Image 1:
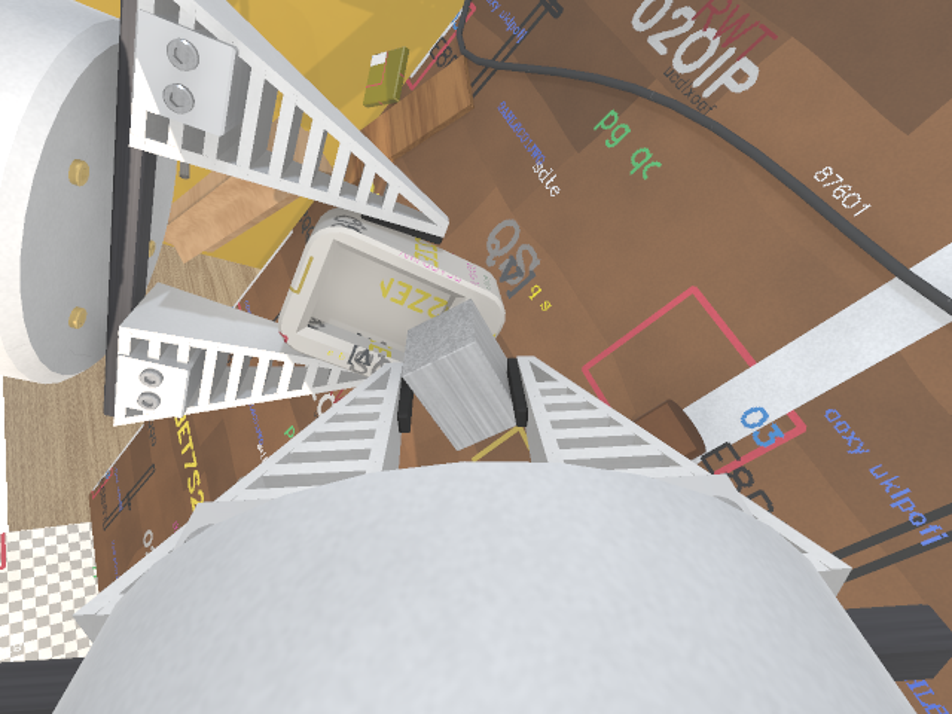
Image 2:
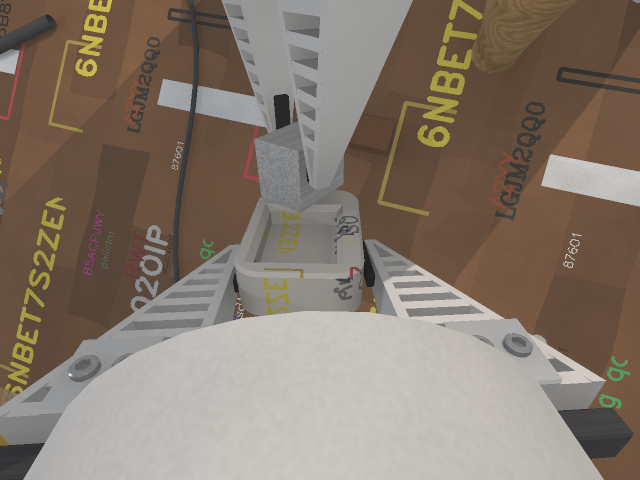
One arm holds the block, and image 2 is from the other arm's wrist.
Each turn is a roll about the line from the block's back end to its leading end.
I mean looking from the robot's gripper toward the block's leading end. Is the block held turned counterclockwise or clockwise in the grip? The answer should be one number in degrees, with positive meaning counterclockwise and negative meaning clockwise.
+26

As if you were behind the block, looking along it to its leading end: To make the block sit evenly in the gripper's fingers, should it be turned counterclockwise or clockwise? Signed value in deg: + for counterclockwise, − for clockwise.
-26

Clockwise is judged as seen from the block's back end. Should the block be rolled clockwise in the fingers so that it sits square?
Yes
